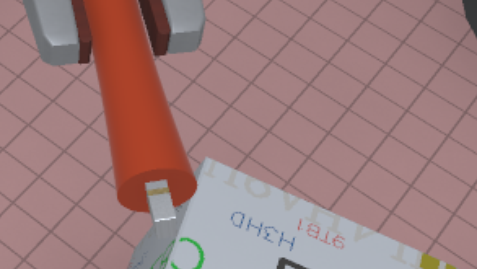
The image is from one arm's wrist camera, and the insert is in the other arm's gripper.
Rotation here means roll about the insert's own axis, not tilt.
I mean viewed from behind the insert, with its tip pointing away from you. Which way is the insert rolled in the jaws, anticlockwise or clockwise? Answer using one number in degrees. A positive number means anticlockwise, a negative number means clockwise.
-9
